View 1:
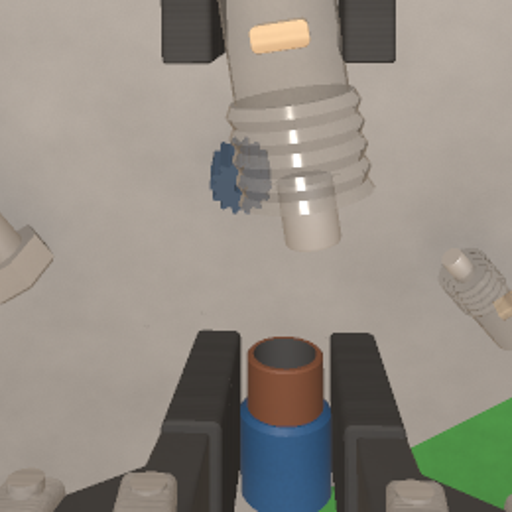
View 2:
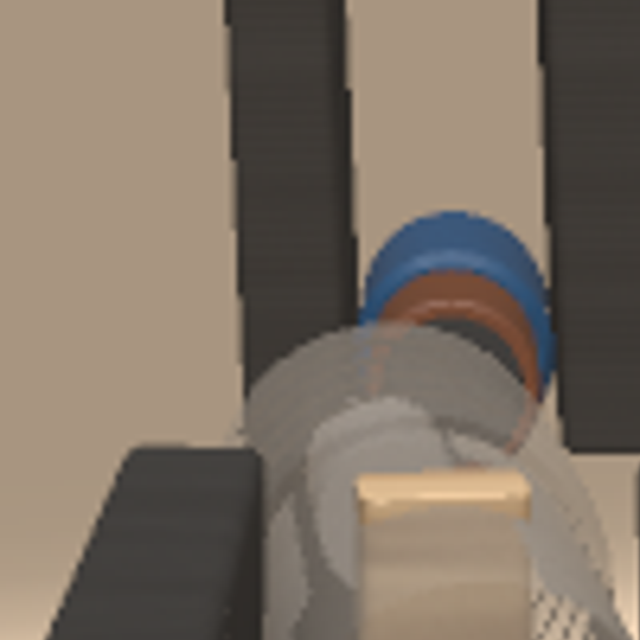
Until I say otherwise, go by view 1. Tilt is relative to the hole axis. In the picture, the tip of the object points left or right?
right
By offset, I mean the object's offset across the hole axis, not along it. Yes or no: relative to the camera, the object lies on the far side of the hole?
No
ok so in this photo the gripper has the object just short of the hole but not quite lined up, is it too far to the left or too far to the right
too far to the right
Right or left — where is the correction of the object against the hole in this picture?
Left
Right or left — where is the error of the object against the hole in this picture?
Right
